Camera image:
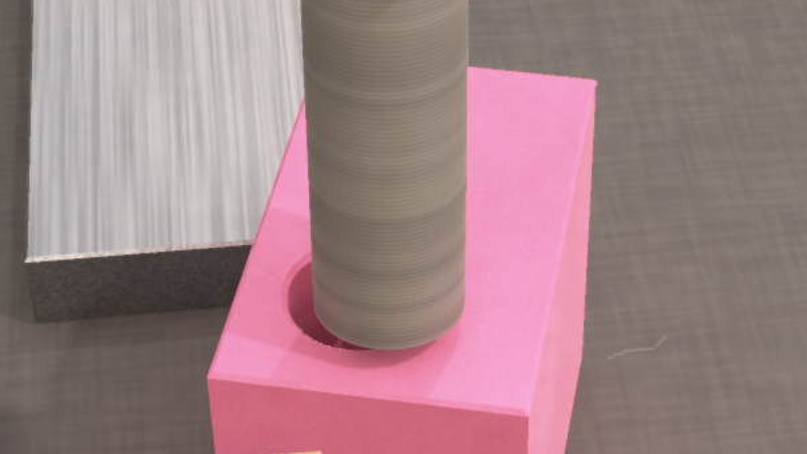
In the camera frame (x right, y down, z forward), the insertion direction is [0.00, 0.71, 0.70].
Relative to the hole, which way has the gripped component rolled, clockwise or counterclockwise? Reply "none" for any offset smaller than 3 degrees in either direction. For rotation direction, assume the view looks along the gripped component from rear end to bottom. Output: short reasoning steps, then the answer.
Across its bottom, its midline runs from [319, 284] to [460, 317]
Matched to the hole, that would run from [315, 292] to [463, 309]
So it's rolled about 10° clockwise
Answer: Clockwise

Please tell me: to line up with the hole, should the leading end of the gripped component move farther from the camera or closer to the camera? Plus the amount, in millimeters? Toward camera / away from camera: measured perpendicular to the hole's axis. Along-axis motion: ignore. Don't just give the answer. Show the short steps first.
Bottom at [389, 300], hole at [362, 292]
Gap along the axis ≈ 3.5 mm
Pushed straight in, it lands at [390, 320]
Its miss has a component of 28.7 px closer to the camera
Scale that way ≈ 5.31 px/mm
Offset = 28.7 / 5.31 = 5.4 mm
Answer: 5.4 mm farther

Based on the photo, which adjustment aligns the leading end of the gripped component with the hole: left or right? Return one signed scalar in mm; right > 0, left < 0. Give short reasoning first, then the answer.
Bottom at [389, 300], hole at [362, 292]
Gap along the axis ≈ 3.5 mm
Pushed straight in, it lands at [390, 320]
Its miss has a component of 27.1 px right
Scale that way ≈ 7.65 px/mm
Offset = 27.1 / 7.65 = 3.5 mm
Answer: -3.5

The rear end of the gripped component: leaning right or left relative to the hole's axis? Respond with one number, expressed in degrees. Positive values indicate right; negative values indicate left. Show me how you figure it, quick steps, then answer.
Bottom at [389, 300]
30 mm back along its center line: [386, 107]
If it were straight, that would be at [383, 119]
The difference has a component of 3.0 px right
At about 8.33 px/mm, that's 3.0 / 8.33 = 0.4 mm
Its rear end leans asin(0.4 / 30) = 1° that way, so its bottom points left
Answer: 1

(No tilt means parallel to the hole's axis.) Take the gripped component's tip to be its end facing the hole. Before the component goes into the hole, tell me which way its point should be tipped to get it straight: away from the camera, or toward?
Away

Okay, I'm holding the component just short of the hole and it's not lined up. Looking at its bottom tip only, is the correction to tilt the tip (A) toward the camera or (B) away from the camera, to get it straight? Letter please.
B

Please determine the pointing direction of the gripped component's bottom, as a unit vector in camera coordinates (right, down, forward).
[-0.01, 0.77, 0.64]

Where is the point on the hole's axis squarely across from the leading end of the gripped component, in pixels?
[361, 273]
